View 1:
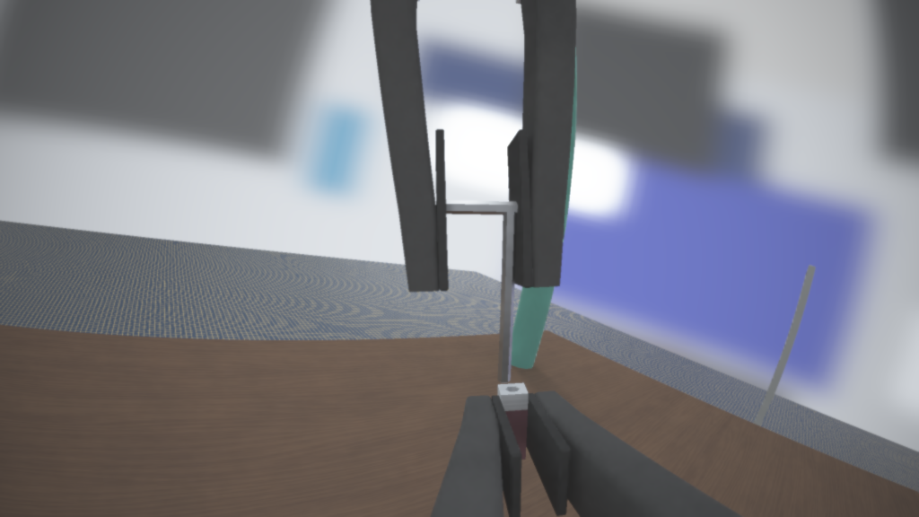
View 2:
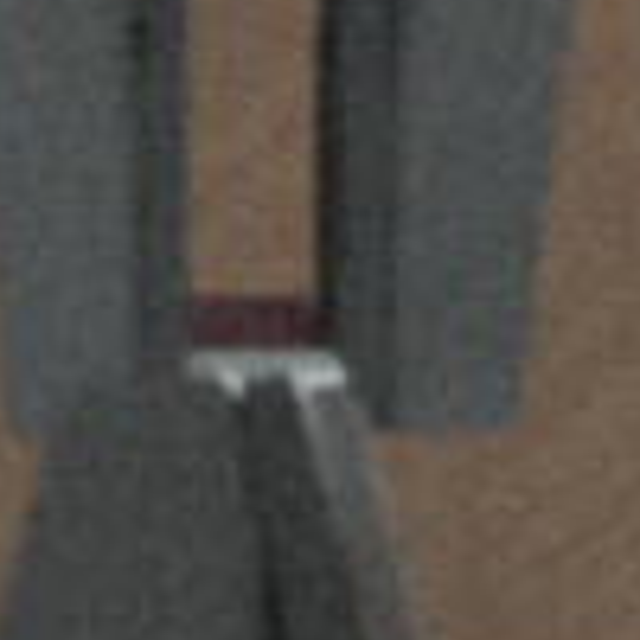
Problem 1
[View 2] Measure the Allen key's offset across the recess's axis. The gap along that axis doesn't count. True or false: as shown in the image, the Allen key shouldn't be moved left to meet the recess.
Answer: False

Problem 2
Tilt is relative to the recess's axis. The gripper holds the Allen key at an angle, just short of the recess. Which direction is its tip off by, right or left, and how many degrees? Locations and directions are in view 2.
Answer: Right, 2.3 degrees

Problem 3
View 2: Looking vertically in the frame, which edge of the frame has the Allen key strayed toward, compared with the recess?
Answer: The top edge
